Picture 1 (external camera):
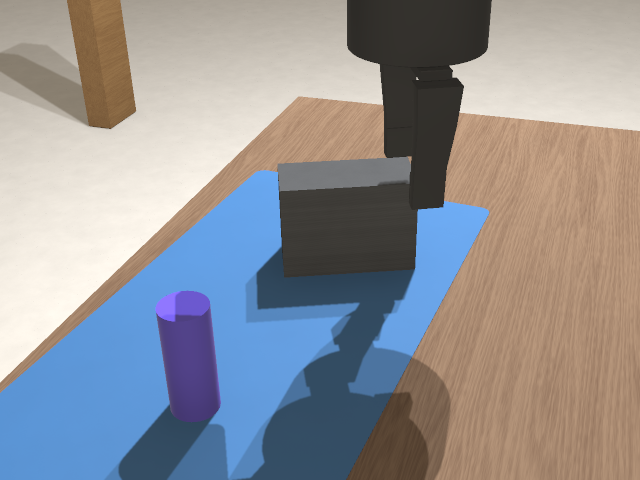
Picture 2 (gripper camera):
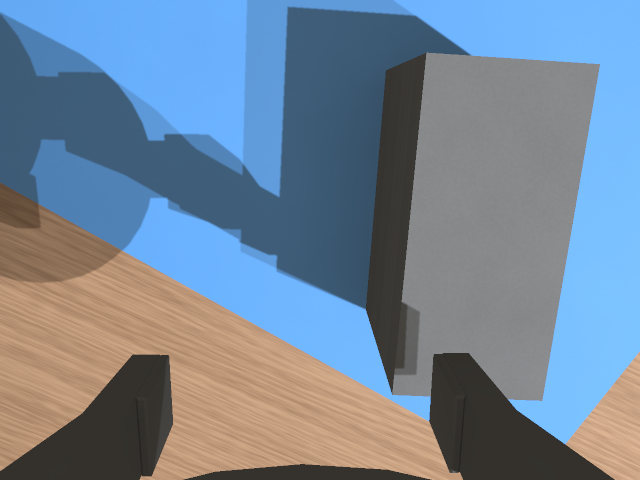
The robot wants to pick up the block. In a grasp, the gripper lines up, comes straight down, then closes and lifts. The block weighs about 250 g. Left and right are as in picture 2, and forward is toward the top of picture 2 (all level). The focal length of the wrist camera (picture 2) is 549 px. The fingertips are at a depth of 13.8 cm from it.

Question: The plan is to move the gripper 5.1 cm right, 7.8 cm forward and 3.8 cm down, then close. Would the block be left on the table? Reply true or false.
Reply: false
